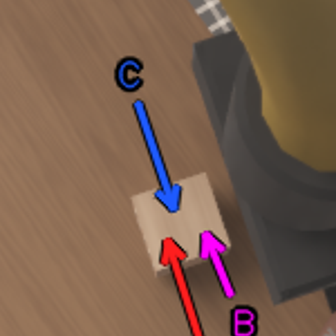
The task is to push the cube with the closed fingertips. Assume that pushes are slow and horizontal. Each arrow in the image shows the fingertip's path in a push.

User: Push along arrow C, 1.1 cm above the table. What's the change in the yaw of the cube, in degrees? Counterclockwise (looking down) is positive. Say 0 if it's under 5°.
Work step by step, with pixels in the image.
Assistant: The push goes from [138, 104] to [173, 207].
In the image, it goes mostly down.
The center of mass is at [180, 226].
The push's line passes through the center of mass.
Pushing down, through the center of mass, slides it with almost no turn.
Answer: 0
